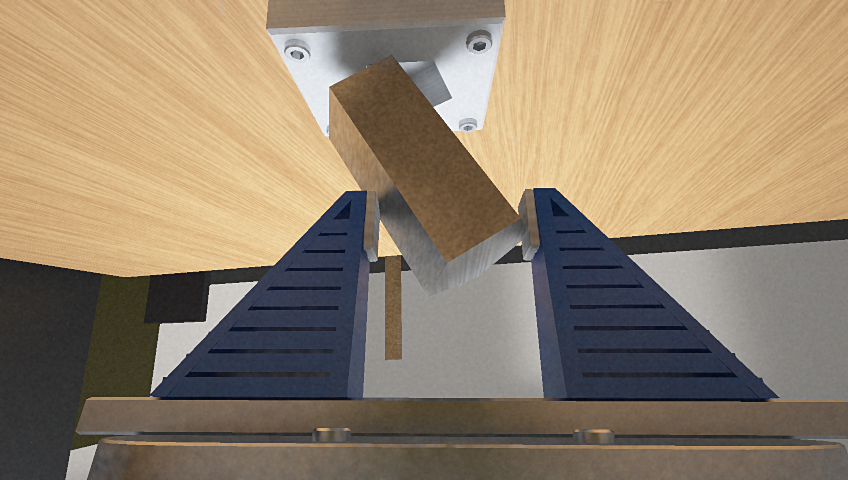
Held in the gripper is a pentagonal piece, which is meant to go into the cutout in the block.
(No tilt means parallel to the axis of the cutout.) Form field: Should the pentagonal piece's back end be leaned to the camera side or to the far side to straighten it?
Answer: The back end should be leaned 12° to the far side.

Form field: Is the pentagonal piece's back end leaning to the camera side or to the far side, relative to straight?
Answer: The back end leans 12° to the camera side.

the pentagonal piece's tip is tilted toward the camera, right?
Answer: no

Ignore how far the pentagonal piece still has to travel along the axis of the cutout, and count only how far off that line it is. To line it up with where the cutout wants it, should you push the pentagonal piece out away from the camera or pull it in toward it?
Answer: Push out

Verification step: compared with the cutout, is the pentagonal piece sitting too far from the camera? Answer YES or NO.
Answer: NO

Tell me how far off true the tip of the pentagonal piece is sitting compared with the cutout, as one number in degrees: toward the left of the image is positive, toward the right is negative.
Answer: 29°

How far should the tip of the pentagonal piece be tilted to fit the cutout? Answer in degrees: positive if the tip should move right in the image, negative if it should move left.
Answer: +29°

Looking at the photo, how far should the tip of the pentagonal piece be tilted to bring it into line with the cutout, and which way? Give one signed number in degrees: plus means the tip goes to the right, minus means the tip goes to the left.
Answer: 29°

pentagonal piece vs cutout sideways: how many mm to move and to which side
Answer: 9 mm, right
